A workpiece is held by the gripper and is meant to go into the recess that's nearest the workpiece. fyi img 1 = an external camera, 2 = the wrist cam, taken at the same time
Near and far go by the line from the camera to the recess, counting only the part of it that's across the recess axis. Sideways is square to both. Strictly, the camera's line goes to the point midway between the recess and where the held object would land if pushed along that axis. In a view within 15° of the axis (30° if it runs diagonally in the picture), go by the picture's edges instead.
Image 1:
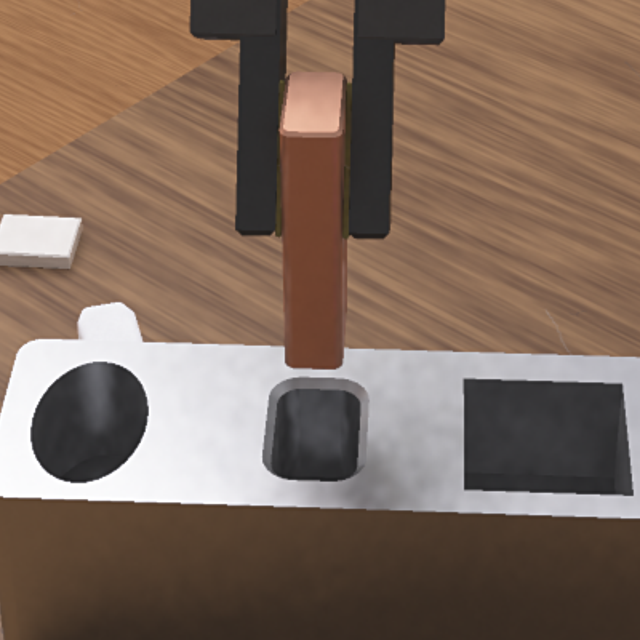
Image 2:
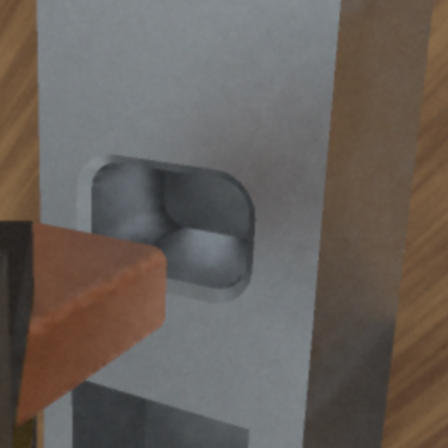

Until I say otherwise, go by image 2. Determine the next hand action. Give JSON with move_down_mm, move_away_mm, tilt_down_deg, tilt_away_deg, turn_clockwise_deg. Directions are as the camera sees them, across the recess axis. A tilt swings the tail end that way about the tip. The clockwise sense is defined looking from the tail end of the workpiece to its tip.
{"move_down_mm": -1.7, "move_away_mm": 2.4, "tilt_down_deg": 0, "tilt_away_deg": 0, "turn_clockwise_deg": 0}
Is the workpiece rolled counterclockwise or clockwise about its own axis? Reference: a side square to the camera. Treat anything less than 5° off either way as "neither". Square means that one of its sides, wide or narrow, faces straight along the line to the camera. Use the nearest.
Clockwise
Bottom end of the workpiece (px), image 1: [316, 336]
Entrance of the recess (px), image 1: [316, 427]
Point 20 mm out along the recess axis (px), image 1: [315, 363]
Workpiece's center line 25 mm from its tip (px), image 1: [315, 250]
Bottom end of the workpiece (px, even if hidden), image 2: [97, 273]
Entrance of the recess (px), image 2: [160, 227]
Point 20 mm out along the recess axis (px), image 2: [100, 259]
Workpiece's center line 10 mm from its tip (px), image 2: [60, 293]
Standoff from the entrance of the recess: 26 mm
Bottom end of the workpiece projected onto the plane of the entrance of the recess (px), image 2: [174, 230]
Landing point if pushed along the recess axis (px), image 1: [317, 419]
